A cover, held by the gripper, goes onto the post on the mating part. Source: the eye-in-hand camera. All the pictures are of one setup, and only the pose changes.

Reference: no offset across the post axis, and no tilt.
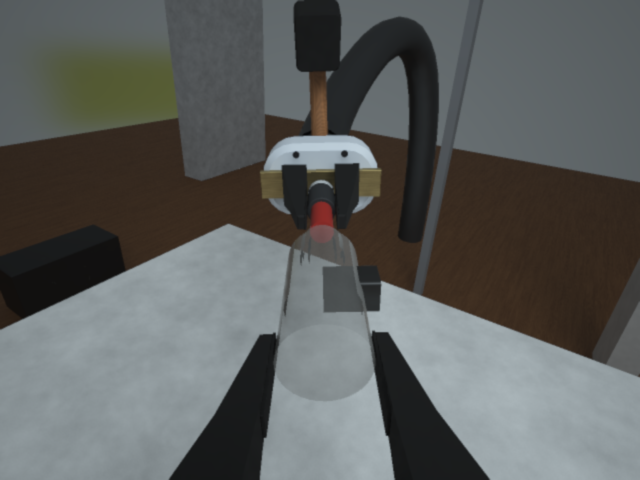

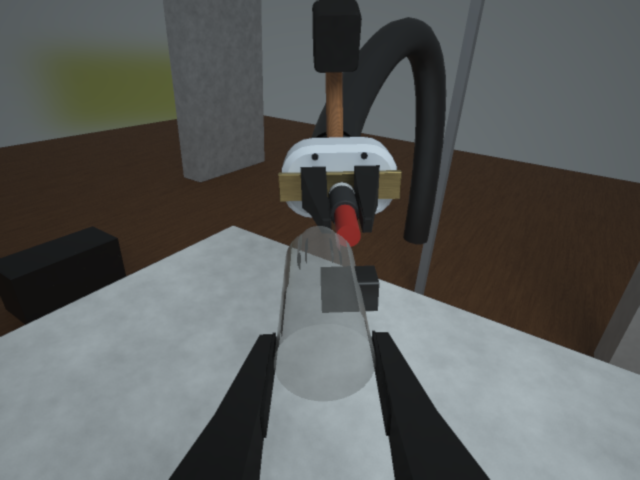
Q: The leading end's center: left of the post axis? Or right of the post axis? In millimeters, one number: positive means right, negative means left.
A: -15.6
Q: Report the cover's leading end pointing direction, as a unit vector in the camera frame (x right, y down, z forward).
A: [-0.03, -0.44, 0.90]

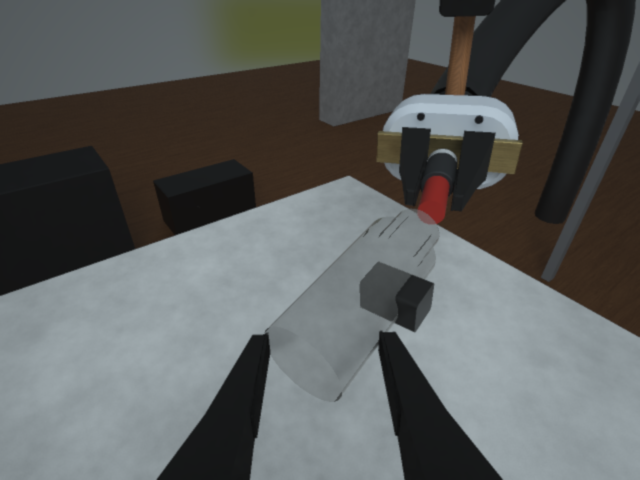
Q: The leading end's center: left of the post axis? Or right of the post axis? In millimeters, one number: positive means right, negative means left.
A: -4.4
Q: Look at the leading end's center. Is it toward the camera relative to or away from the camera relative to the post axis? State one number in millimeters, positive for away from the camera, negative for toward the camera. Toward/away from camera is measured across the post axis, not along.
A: +1.5
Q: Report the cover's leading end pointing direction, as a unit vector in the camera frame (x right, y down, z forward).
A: [0.59, -0.54, 0.60]

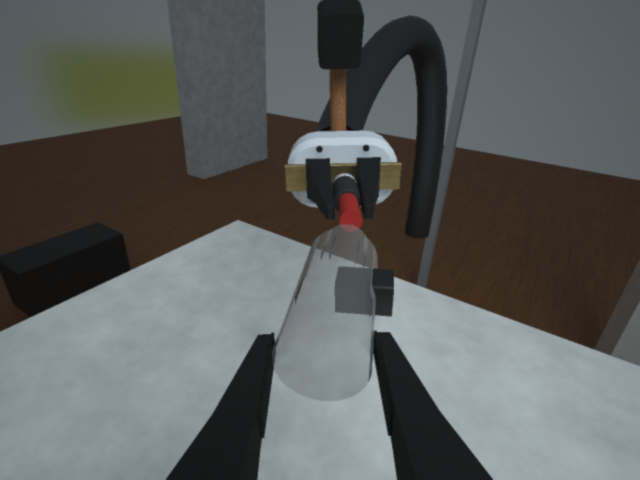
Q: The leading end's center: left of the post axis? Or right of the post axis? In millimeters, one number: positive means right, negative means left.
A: -4.3
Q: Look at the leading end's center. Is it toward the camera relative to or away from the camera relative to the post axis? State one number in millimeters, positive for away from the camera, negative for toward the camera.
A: -0.9
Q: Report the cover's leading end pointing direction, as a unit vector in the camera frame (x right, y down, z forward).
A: [0.15, -0.45, 0.88]

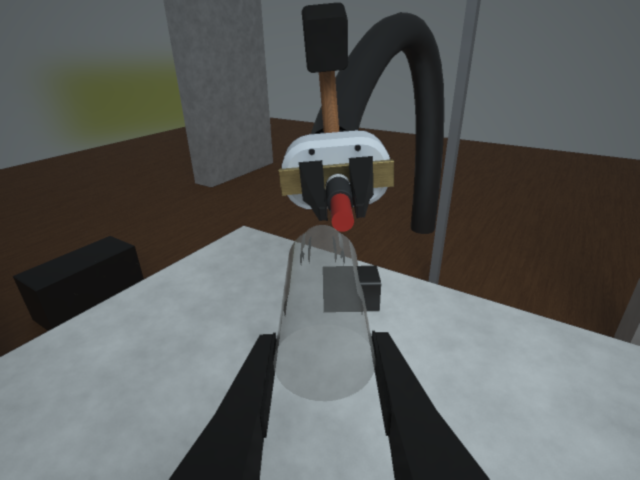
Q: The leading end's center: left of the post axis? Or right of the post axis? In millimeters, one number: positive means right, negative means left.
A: -12.0
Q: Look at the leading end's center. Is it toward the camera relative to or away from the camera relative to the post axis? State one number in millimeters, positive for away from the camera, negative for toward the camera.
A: -1.6
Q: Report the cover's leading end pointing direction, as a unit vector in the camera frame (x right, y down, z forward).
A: [0.00, -0.44, 0.90]
